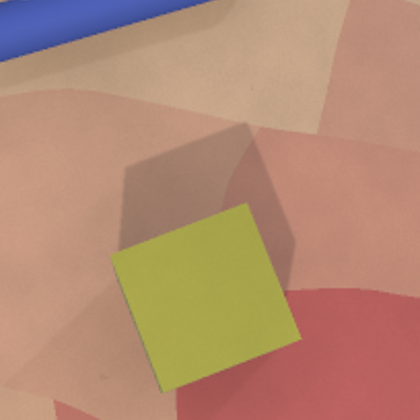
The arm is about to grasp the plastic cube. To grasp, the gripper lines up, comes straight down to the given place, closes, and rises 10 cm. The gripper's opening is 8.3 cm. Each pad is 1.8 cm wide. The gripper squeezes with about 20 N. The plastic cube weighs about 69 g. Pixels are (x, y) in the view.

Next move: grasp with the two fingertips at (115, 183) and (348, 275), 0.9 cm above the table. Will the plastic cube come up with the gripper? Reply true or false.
false
